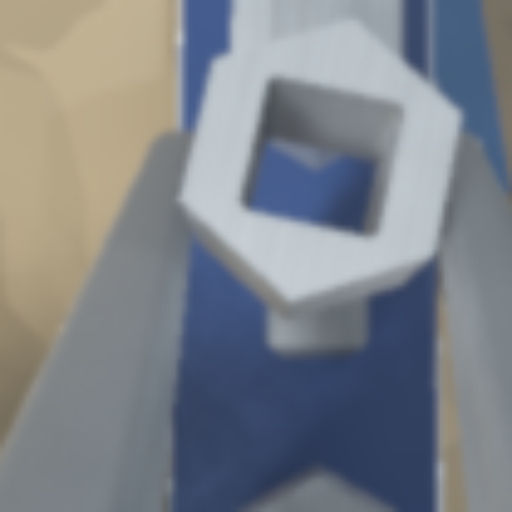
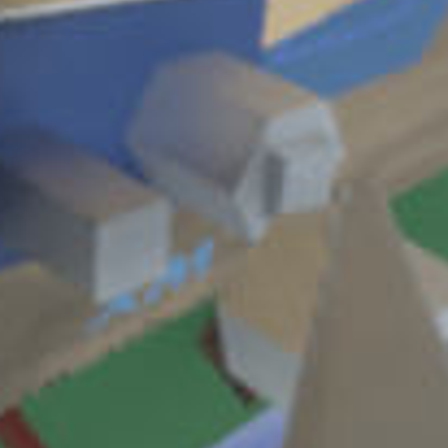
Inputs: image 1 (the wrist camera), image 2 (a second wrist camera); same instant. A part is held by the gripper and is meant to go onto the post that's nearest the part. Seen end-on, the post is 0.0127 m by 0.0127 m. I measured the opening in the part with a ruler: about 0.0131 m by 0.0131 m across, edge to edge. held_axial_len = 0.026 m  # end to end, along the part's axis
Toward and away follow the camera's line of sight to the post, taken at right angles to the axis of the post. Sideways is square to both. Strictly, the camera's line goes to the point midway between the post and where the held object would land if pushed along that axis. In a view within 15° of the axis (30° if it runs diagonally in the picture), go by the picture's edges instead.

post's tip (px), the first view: (317, 297)
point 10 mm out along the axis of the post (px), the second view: (184, 281)
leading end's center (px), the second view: (283, 285)
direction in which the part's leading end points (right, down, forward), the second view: [-0.79, -0.43, 0.43]
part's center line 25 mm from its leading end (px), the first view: (322, 158)
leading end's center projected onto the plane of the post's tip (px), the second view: (183, 226)

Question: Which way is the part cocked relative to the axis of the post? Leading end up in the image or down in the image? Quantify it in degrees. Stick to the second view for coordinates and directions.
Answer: up, 1.9 degrees
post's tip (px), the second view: (134, 250)
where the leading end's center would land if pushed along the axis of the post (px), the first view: (311, 229)
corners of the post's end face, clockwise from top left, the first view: (268, 249), (365, 249), (366, 346), (268, 346)

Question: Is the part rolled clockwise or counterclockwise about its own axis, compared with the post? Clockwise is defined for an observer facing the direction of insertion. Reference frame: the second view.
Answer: clockwise
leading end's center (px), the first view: (310, 204)

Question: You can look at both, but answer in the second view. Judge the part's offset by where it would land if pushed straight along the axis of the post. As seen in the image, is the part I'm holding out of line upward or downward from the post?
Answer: upward
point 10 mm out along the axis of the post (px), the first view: (317, 290)
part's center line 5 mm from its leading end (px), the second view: (311, 302)

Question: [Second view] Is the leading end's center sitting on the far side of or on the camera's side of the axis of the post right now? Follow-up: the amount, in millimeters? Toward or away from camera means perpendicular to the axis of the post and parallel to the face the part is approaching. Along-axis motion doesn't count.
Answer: far side, 6.2 mm

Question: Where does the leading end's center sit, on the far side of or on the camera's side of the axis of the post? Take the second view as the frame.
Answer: far side
